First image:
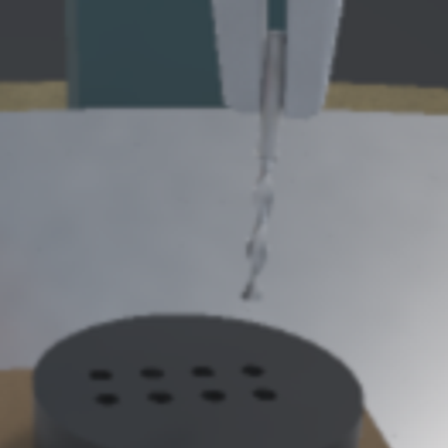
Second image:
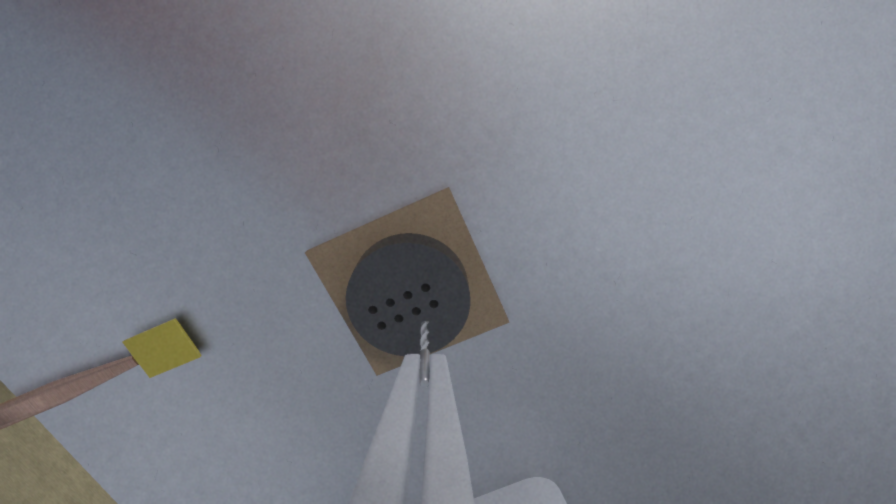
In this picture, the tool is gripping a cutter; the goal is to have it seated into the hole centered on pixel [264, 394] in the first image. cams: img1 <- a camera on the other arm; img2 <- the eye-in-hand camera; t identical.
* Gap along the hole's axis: 22.0 mm
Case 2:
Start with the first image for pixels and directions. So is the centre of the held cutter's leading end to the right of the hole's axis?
No
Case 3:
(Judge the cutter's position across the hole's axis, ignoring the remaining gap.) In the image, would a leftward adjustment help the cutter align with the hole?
No
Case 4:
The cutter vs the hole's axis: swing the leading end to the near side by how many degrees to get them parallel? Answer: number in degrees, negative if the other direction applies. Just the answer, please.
-1
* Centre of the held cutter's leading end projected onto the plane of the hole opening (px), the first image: [243, 391]
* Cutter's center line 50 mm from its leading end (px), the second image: [424, 375]
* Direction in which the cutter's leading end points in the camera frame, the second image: [-0.05, -0.30, 0.95]
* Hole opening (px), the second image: [433, 304]
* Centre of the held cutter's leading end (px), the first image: [251, 299]
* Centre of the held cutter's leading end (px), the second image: [424, 322]
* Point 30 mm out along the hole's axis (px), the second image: [433, 329]
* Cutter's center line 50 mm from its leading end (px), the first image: [275, 64]
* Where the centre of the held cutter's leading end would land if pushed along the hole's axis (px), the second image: [425, 304]
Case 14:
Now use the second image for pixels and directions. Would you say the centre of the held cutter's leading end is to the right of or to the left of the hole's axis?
Left
